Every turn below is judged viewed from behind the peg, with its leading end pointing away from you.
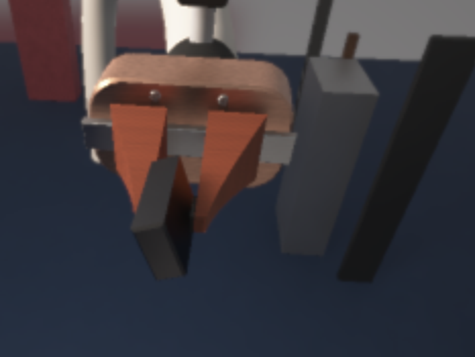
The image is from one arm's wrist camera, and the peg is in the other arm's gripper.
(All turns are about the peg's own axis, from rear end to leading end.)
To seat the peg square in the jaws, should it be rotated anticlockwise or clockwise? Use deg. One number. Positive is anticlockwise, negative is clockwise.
20.0
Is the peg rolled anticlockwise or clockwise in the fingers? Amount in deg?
clockwise, 20.0°
